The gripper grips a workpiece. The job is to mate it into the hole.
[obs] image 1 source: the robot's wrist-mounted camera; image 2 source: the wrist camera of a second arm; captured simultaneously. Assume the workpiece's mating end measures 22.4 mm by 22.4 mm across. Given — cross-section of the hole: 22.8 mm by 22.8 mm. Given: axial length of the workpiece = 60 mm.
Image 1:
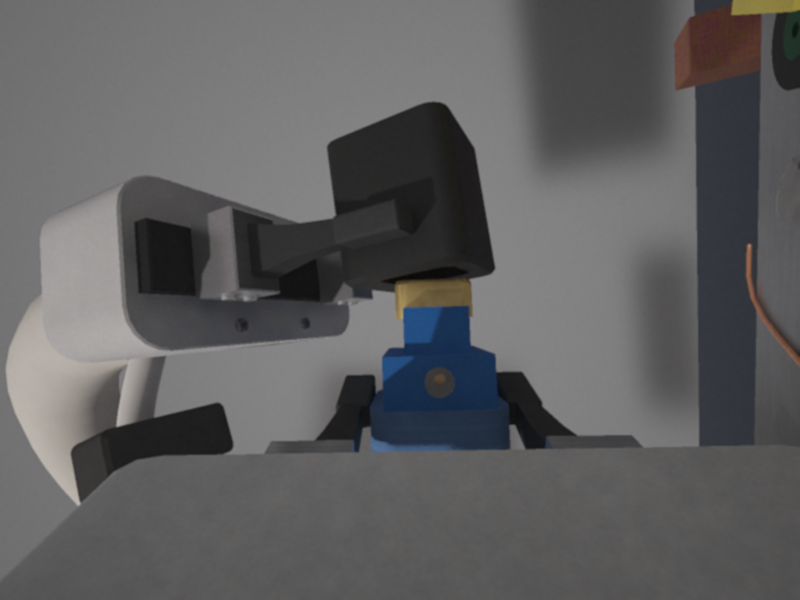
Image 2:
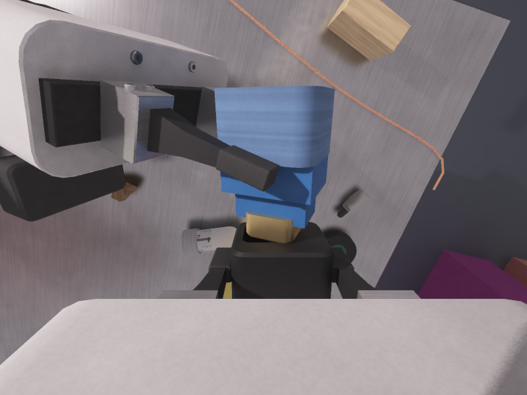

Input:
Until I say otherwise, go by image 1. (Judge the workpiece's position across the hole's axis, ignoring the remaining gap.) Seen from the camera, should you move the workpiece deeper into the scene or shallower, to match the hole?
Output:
Shallower
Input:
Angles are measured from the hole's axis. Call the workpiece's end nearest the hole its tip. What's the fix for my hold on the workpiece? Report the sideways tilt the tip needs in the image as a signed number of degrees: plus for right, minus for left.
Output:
-7°
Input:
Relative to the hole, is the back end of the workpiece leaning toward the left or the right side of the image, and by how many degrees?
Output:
Toward the left side, 7 degrees
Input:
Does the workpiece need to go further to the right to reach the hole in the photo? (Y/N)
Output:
N
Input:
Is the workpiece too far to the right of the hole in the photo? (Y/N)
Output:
Y
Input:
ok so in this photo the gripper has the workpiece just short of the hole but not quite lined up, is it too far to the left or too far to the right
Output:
too far to the right
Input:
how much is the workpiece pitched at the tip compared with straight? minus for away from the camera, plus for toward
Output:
+2°
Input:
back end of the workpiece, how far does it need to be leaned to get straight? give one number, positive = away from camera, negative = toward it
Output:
-2°
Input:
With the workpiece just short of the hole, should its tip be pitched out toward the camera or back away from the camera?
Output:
Back away from the camera
